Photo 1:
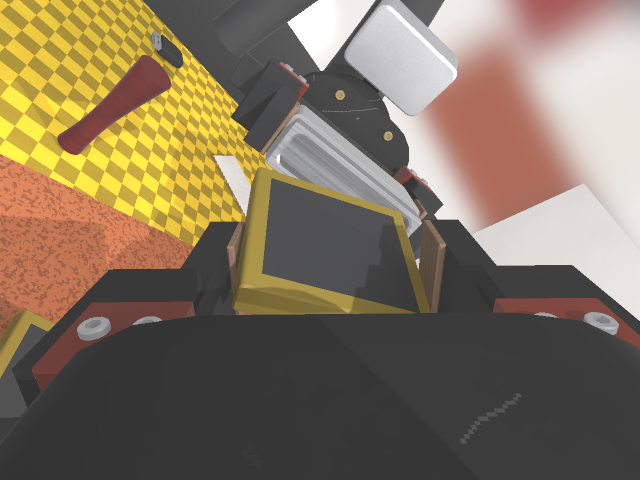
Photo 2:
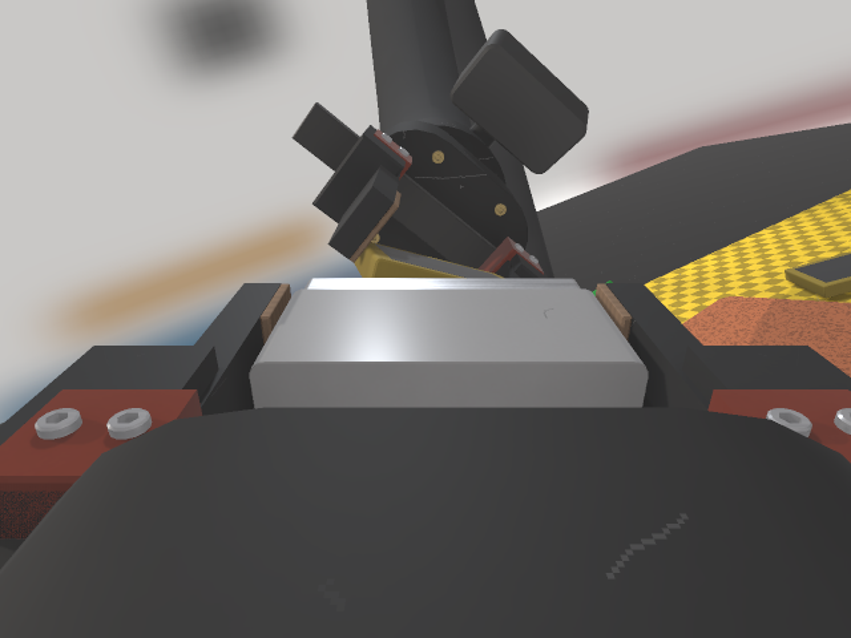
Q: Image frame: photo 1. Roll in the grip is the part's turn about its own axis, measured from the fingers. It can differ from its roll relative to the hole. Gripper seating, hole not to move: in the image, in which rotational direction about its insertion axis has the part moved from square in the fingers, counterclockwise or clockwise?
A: Clockwise

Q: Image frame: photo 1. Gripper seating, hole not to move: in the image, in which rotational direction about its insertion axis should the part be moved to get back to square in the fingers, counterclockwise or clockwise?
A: Counterclockwise

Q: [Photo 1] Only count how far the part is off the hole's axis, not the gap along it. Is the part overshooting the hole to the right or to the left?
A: left

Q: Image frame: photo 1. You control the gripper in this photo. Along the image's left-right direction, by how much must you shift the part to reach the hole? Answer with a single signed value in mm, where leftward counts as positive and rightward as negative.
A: -6.6 mm

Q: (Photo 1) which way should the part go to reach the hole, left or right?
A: right

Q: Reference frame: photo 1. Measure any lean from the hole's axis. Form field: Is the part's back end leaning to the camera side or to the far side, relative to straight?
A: The back end leans 16° to the far side.

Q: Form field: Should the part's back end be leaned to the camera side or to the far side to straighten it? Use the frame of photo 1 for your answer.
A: The back end should be leaned 16° to the camera side.

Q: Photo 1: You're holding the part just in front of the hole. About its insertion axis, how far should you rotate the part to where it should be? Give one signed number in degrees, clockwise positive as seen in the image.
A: +17°

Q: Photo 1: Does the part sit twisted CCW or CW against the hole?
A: It sits twisted 17° CCW.

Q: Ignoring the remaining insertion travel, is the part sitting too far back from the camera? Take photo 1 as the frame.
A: No.
